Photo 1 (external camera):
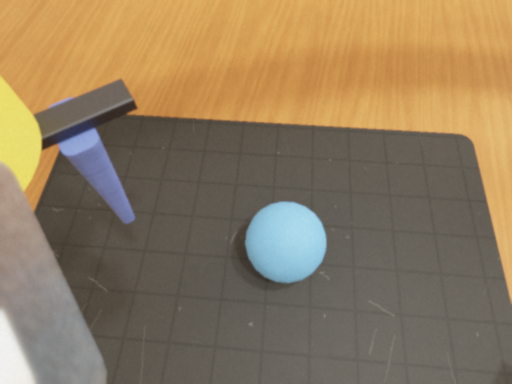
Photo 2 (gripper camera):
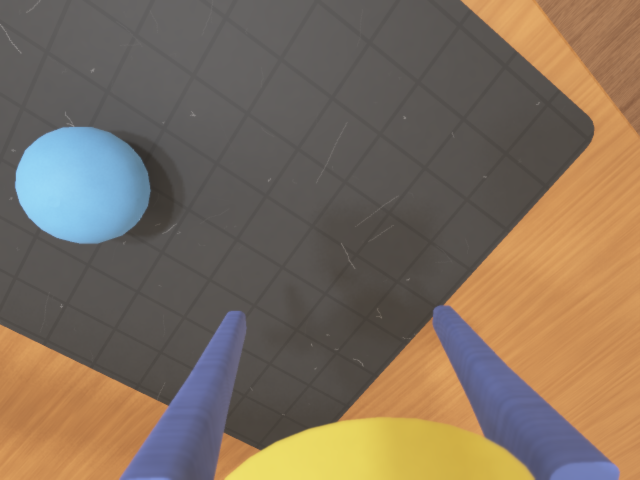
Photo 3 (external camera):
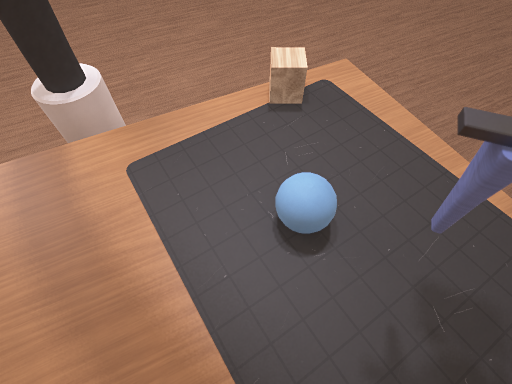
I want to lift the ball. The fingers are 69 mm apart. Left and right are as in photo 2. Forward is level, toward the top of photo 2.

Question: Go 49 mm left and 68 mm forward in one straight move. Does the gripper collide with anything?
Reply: No
